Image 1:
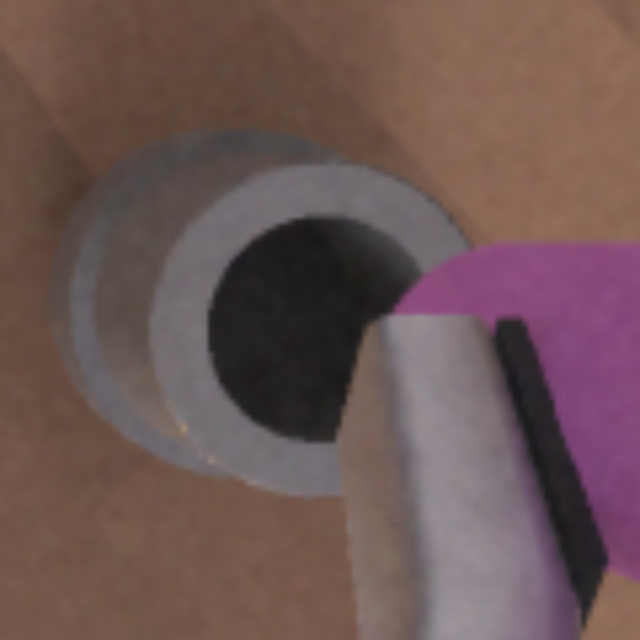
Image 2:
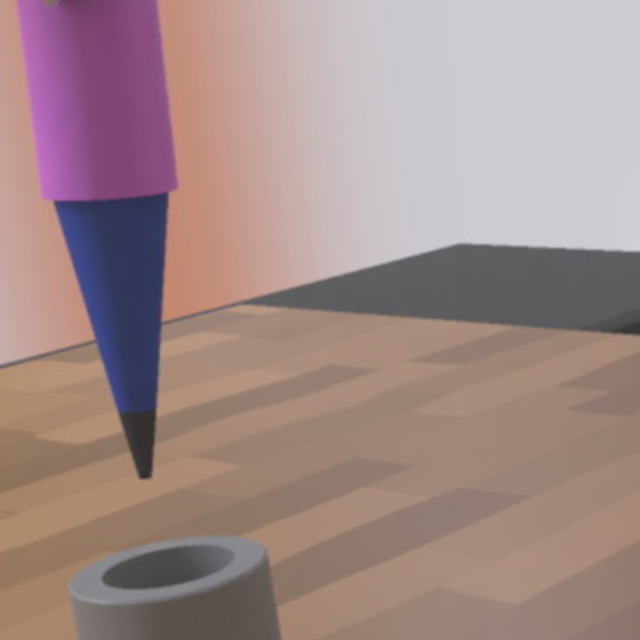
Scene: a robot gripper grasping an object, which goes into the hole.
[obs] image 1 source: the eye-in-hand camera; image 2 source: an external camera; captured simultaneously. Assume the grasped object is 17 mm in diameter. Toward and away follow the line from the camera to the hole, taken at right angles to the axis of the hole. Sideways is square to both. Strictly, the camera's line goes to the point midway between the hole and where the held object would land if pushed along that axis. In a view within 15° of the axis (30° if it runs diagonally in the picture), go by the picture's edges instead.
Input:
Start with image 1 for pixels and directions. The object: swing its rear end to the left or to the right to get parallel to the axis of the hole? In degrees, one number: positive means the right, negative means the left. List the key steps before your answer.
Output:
Leading end at (363, 357)
50 mm back along its center line: (573, 395)
If it were straight, that would be at (593, 435)
The difference has a component of 21.2 px to the left
At about 18.16 px/mm, that's 21.2 / 18.16 = 1.2 mm
Its rear end leans asin(1.2 / 50) = 1° that way, so its leading end points to the right
=> 1
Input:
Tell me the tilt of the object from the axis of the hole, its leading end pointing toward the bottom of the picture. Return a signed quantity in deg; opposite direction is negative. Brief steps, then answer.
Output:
Leading end at (363, 357)
50 mm back along its center line: (573, 395)
If it were straight, that would be at (593, 435)
The difference has a component of 40.6 px toward the top of the picture
At about 17.94 px/mm, that's 40.6 / 17.94 = 2.3 mm
Its rear end leans asin(2.3 / 50) = 3° that way, so its leading end points toward the bottom of the picture
=> 3
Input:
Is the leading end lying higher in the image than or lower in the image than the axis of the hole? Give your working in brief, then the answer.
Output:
Leading end at (363, 357), hole at (321, 329)
Gap along the axis ≈ 12.9 mm
Pushed straight in, it lands at (320, 342)
Its miss has a component of 13.2 px toward the bottom of the picture
Scale that way ≈ 12.9 px/mm
Offset = 13.2 / 12.9 = 1.0 mm
=> Lower
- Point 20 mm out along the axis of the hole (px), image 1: (390, 351)
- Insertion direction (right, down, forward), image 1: [0.02, -0.10, 0.99]
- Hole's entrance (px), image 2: (169, 566)
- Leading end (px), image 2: (145, 478)
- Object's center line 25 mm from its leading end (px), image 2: (123, 296)
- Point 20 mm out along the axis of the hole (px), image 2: (144, 427)
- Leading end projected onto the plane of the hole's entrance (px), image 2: (161, 567)
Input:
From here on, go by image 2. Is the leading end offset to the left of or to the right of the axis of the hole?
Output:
Left
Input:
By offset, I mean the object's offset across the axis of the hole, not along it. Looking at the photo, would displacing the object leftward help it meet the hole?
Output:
No
